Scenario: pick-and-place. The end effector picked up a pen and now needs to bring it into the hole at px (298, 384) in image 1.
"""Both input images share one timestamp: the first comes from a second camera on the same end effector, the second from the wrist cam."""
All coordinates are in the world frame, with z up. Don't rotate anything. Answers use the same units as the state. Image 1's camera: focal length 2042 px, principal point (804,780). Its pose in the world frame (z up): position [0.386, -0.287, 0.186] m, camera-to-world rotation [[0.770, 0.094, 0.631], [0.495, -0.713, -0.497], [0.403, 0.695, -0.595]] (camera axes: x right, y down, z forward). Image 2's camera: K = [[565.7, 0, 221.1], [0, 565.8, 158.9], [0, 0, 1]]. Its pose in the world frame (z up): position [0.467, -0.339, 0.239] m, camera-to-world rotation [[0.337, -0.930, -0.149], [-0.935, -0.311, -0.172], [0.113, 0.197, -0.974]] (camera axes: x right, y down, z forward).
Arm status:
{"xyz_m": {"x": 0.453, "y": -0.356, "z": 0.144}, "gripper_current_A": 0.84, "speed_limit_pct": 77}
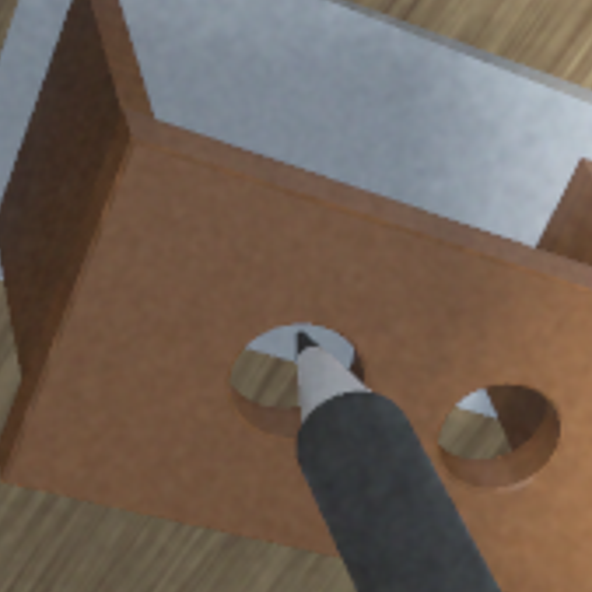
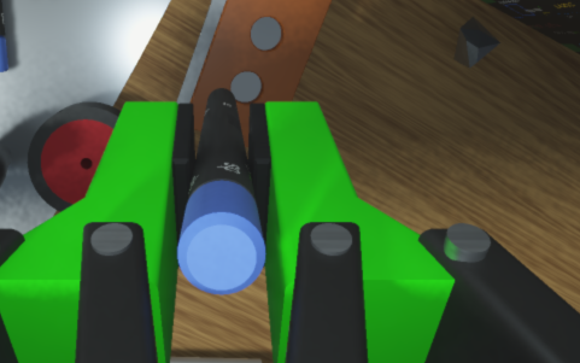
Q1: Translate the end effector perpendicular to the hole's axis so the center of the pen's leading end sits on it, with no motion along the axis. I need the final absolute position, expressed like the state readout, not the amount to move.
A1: {"x": 0.458, "y": -0.365, "z": 0.144}
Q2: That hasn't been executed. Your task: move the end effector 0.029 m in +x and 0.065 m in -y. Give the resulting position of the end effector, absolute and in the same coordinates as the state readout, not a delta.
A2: {"x": 0.482, "y": -0.421, "z": 0.144}
